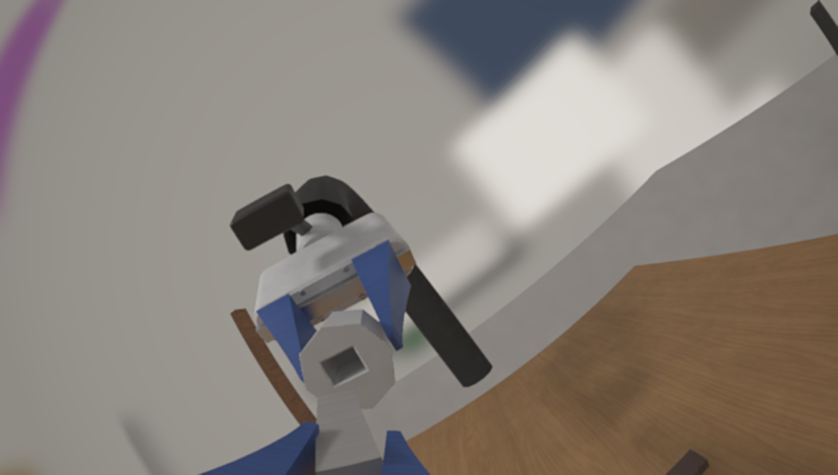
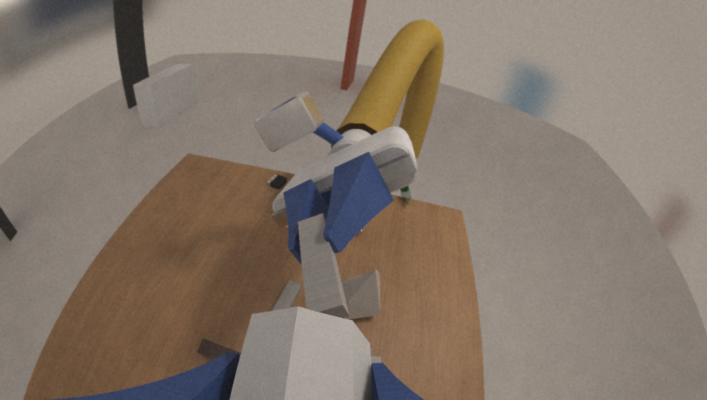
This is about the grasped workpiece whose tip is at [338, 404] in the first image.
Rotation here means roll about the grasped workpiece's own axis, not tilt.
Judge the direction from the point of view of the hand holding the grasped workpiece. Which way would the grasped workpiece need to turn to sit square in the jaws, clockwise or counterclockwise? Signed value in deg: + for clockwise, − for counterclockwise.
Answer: 15

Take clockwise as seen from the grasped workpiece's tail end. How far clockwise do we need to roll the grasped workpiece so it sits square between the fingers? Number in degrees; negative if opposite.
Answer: 15
